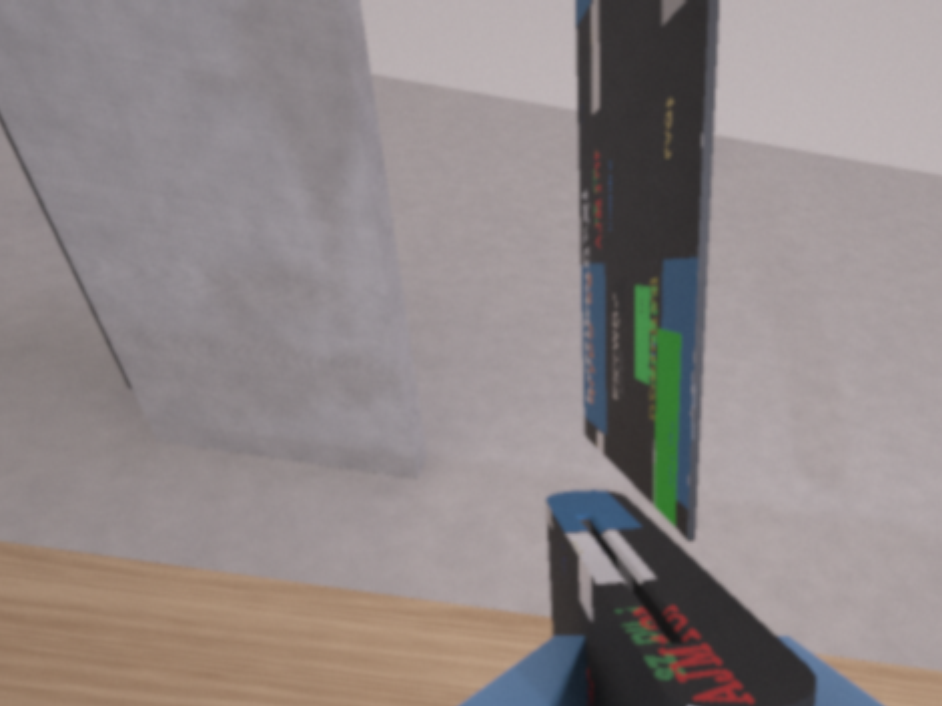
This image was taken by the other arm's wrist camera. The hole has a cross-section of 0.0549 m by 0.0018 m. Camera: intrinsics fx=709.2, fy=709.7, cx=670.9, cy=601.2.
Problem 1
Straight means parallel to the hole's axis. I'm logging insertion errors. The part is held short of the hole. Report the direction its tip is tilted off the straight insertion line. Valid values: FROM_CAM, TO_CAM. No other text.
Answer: FROM_CAM
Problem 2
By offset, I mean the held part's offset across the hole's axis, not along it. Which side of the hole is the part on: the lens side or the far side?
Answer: the lens side
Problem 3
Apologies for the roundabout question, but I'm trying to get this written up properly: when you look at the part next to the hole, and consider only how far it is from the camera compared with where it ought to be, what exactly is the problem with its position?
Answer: It's too close to the camera
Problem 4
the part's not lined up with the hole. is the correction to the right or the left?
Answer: to the left
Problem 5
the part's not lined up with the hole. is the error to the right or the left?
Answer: to the right
